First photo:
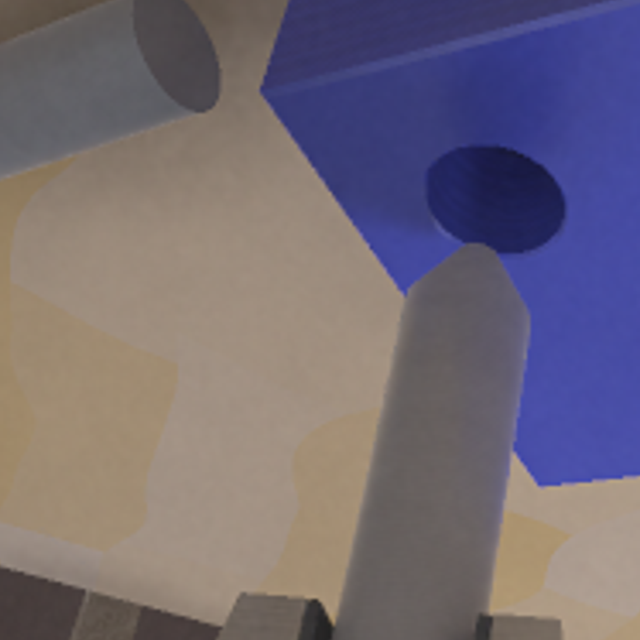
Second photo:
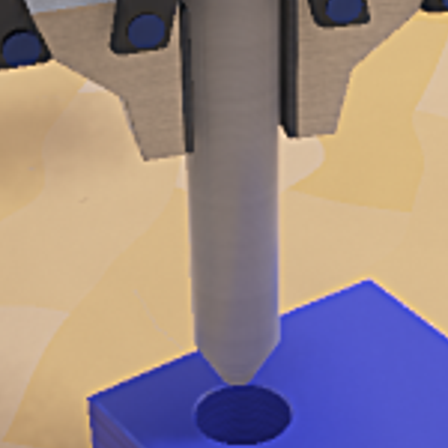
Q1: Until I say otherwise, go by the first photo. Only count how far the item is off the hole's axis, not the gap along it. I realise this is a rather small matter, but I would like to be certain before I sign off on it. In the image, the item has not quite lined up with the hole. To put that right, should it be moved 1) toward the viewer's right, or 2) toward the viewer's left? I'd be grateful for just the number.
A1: 1
